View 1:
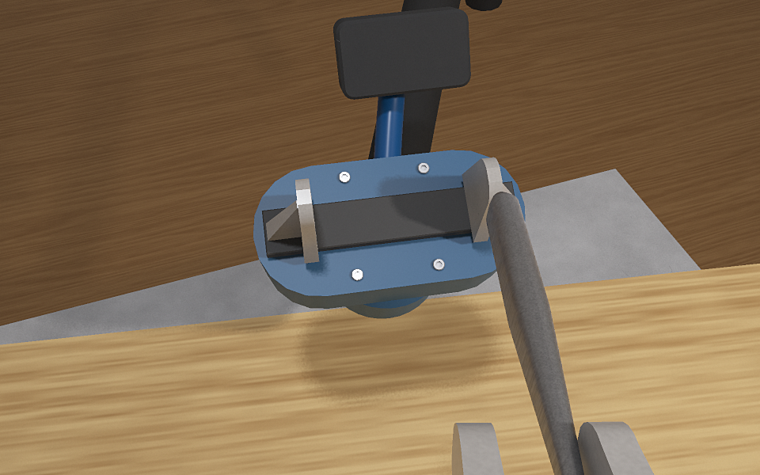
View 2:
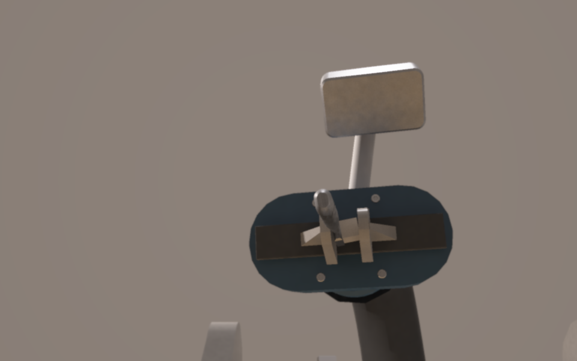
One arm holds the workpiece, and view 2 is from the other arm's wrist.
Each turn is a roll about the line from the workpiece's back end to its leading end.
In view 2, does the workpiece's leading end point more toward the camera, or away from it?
Toward
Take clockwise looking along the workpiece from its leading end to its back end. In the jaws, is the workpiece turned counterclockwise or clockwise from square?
Counterclockwise
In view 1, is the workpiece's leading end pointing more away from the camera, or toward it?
Away
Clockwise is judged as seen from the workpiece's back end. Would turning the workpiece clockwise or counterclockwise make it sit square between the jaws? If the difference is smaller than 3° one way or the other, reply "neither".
Counterclockwise
